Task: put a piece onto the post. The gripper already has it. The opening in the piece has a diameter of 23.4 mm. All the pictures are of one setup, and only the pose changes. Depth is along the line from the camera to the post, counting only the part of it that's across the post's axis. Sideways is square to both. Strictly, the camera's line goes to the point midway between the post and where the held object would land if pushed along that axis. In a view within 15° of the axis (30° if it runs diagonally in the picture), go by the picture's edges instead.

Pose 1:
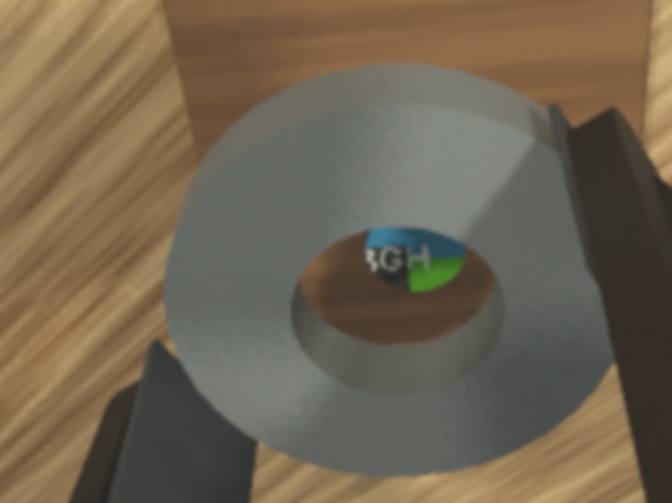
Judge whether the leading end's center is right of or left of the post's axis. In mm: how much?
left, 2 mm
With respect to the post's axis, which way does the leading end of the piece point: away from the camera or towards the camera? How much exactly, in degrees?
0.0°
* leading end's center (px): (397, 267)
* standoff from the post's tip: 7 mm

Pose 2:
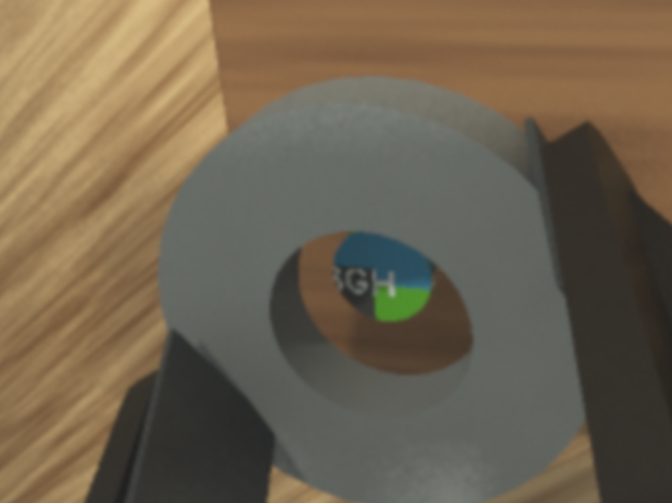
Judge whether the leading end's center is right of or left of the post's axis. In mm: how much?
right, 2 mm
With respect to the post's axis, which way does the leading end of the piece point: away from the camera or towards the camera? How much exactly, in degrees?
towards, 0.1°
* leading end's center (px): (392, 289)
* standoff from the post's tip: 2 mm

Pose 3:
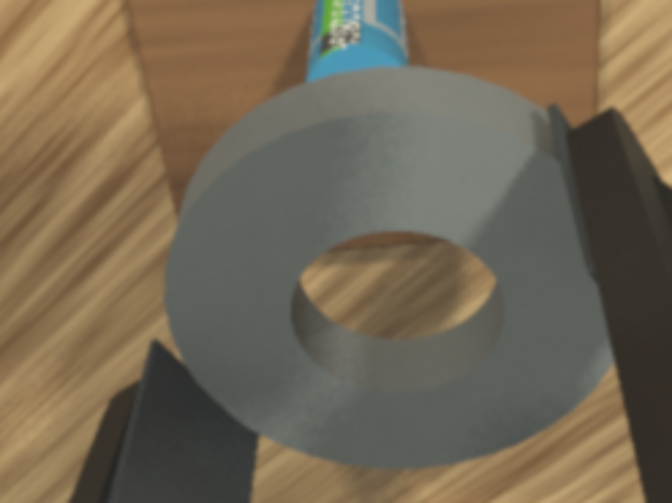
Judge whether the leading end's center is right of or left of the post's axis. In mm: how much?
right, 4 mm
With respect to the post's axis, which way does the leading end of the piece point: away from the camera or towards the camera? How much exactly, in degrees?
towards, 6.3°
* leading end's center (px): (397, 264)
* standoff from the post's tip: 11 mm

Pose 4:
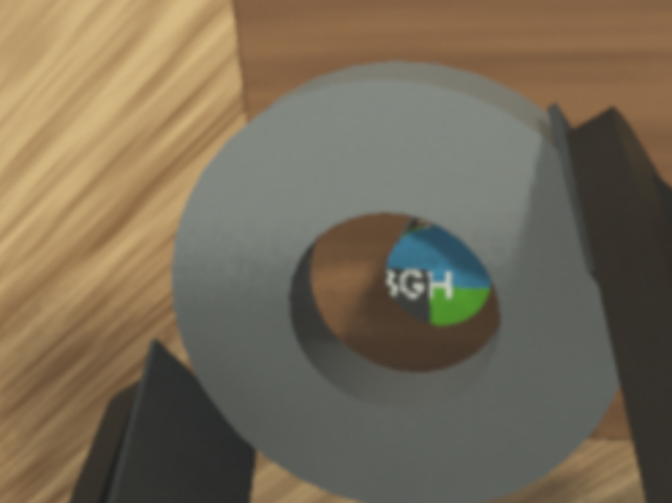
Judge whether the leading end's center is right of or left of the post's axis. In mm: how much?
left, 3 mm
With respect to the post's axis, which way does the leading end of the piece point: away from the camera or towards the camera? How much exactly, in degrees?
towards, 0.1°
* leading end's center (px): (408, 282)
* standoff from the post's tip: 0 mm

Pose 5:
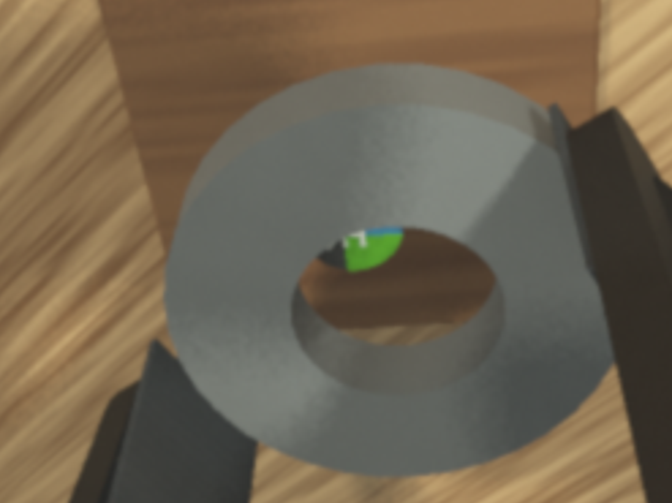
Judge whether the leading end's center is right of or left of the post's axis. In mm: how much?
right, 5 mm
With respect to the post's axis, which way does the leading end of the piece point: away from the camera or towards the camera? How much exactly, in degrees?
0.0°
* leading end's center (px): (397, 267)
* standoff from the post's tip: 4 mm
